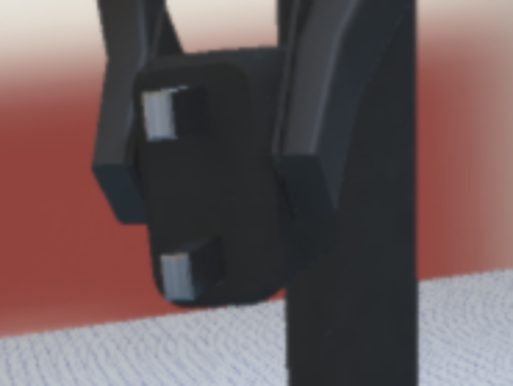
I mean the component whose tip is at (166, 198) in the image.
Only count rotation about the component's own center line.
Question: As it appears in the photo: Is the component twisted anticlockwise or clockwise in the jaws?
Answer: Anticlockwise
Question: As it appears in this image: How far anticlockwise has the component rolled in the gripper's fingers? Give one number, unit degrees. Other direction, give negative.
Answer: 2
